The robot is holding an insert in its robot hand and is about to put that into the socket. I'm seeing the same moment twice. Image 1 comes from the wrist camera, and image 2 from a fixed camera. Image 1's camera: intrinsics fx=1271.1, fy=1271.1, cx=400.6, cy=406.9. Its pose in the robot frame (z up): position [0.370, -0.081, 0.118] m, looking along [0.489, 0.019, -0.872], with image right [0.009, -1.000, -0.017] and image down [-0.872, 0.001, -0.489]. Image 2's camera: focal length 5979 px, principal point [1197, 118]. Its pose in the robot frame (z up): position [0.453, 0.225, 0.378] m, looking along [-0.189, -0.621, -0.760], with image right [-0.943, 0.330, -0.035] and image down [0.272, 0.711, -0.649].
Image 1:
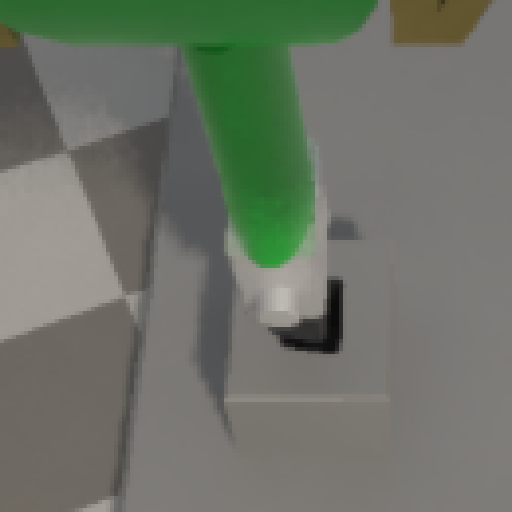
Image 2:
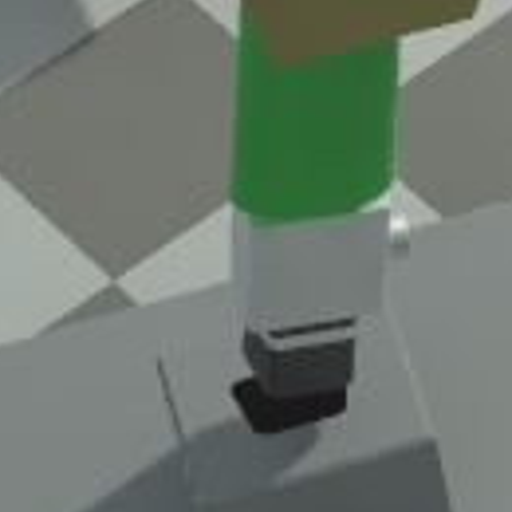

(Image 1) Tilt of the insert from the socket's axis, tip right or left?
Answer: right
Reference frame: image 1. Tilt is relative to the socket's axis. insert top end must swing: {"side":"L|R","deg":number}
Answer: {"side":"R","deg":2}
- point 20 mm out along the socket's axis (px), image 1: [292, 182]
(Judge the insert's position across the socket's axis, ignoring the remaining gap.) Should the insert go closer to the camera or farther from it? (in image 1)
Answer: Farther
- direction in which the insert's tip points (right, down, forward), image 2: [-0.14, 0.69, 0.71]
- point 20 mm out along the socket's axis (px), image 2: [253, 231]
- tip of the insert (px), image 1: [297, 301]
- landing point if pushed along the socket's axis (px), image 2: [310, 400]
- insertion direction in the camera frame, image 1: [0.02, 0.49, 0.87]
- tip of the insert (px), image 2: [303, 368]
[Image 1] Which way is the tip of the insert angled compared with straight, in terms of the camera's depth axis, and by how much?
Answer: Away from the camera, 10°
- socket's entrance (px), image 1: [311, 315]
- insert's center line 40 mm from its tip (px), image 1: [238, 50]
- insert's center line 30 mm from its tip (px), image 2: [316, 98]
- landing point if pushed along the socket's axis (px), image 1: [301, 325]
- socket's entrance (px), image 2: [293, 396]
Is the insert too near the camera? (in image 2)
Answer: Yes
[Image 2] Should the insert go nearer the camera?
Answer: No
